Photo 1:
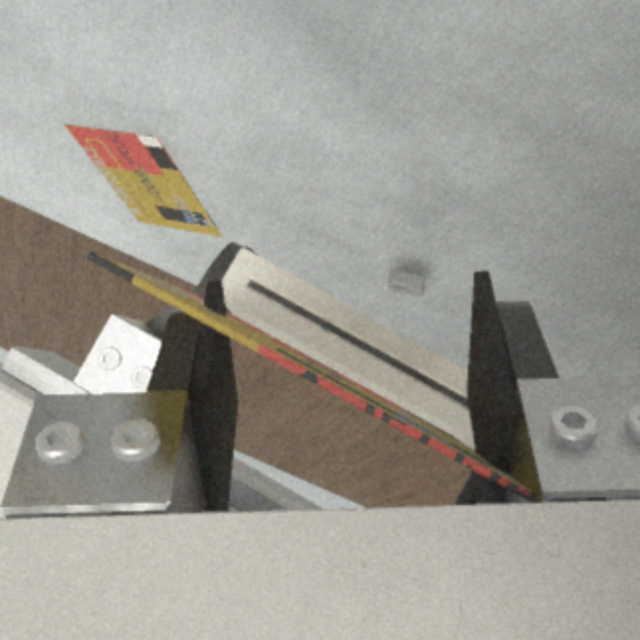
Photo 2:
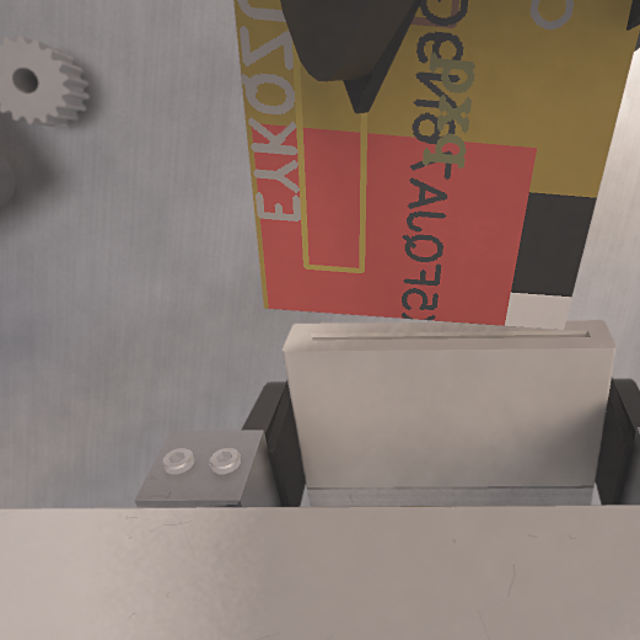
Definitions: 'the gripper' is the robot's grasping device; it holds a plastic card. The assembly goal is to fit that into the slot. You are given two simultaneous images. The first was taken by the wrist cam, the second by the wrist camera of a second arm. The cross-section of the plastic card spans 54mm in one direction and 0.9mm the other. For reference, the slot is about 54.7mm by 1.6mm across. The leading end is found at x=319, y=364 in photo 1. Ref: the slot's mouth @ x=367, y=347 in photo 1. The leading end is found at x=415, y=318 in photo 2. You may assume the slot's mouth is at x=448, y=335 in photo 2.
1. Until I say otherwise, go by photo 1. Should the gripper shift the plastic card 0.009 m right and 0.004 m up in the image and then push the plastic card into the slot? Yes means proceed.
No. Swing the plastic card's back end 3 deg left and 7 deg up in the image, pivoting on its leading end. Then make that move, and push it straight in.
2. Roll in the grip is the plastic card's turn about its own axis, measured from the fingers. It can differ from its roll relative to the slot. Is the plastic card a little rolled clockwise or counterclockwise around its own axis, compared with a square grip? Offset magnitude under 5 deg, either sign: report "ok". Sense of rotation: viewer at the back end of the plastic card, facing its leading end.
clockwise
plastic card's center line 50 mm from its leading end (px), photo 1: x=318, y=371
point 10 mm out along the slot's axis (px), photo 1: x=367, y=340
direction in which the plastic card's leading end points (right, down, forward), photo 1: [0.00, 0.06, 1.00]
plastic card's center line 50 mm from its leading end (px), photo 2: x=440, y=2
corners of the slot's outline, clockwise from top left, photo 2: x=315, y=334, x=581, y=331, x=583, y=335, x=314, y=338
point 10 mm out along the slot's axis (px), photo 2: x=447, y=289
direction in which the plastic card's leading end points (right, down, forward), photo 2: [-0.09, 0.80, 0.60]
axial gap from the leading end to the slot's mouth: 0.008 m
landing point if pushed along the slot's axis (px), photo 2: x=417, y=357
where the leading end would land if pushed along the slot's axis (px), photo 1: x=321, y=369
